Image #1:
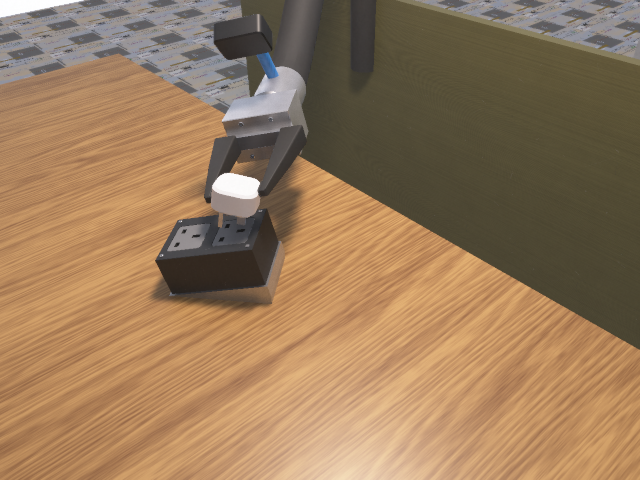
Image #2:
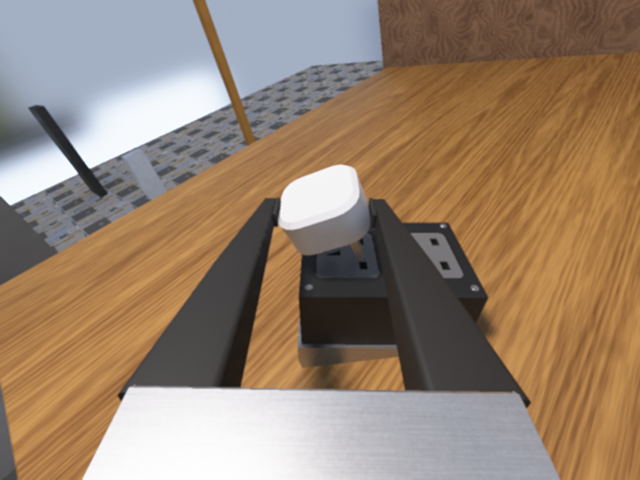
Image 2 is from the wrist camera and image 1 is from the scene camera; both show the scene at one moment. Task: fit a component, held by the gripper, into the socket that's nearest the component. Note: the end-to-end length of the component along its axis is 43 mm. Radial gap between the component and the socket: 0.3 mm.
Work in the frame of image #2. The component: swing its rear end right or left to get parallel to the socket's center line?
Right
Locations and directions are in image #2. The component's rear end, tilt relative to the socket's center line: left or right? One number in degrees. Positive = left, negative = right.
22
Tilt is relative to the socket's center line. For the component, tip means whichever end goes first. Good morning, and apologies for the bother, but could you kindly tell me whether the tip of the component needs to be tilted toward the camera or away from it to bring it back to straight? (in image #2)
Toward
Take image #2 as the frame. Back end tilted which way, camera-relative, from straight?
Toward the camera.
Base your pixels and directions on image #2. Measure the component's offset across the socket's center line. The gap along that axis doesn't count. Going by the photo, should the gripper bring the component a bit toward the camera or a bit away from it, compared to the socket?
A bit away from the camera, 4 mm.
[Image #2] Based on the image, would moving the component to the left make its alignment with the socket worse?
Yes
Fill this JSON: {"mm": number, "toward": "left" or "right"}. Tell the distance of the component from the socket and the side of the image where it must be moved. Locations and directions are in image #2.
{"mm": 1, "toward": "right"}
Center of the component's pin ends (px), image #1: (233, 222)
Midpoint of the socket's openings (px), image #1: (233, 231)
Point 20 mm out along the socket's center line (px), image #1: (226, 214)
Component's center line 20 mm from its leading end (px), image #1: (235, 204)
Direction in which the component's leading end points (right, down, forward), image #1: [-0.17, 0.82, 0.54]
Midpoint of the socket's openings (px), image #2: (345, 252)
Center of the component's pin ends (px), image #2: (344, 247)
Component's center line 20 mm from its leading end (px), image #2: (331, 223)
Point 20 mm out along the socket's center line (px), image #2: (347, 226)
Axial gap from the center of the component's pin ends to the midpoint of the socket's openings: 8 mm
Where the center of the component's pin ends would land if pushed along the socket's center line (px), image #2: (343, 257)
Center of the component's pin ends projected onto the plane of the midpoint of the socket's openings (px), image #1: (236, 228)
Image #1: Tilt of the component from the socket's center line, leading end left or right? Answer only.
Left
